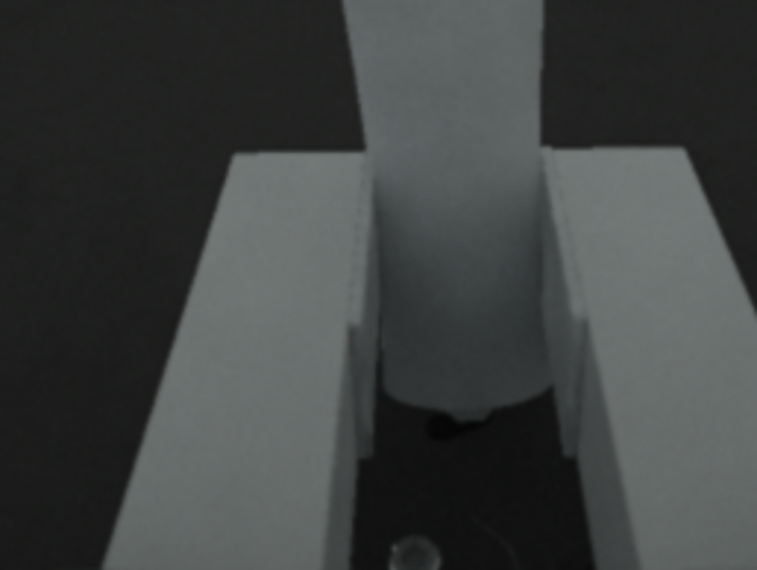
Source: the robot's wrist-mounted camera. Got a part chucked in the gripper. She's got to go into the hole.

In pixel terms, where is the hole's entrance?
x=459, y=420

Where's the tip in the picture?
x=470, y=414

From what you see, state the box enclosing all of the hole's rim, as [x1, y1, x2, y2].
[425, 400, 493, 441]

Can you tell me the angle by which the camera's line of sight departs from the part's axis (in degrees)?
42 degrees

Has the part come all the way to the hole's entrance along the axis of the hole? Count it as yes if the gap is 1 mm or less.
Yes

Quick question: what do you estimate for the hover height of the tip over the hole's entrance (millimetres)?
0.2 mm

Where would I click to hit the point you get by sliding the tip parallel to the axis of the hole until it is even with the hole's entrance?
x=470, y=416

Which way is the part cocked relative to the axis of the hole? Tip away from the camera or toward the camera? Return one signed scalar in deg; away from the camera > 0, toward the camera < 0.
-2

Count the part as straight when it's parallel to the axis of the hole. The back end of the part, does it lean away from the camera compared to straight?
Yes

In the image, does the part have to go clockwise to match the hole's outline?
No.

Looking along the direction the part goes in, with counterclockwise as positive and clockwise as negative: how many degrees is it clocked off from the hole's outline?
-20°

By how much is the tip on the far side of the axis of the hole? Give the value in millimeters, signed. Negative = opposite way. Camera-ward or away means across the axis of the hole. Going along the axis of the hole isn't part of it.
0.5

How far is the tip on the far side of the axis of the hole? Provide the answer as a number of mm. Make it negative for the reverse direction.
0.5

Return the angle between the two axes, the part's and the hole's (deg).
2 degrees
